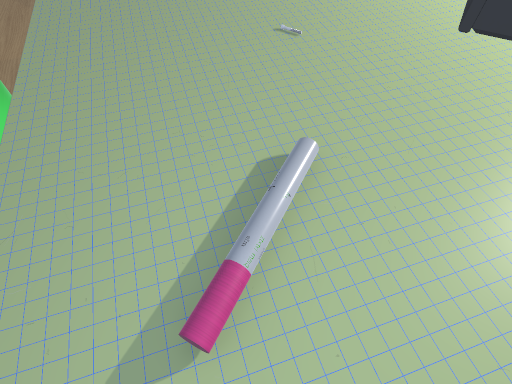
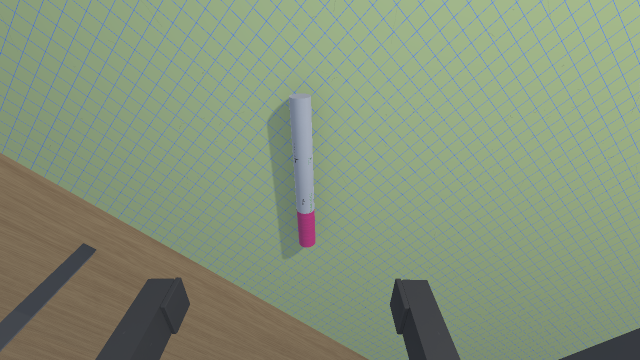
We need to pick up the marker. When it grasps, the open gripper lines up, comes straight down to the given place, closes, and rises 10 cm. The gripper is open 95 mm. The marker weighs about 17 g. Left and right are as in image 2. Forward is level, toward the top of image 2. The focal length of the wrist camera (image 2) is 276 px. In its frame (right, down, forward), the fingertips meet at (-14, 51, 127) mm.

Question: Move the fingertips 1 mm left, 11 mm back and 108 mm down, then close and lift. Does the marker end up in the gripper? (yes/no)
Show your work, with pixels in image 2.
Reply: Open fingertips: (242, 188) and (358, 189)
Their height above the table: 19 mm
Way in: clear.
Between the pads: nothing. They close 3 mm short of it.
Answer: no
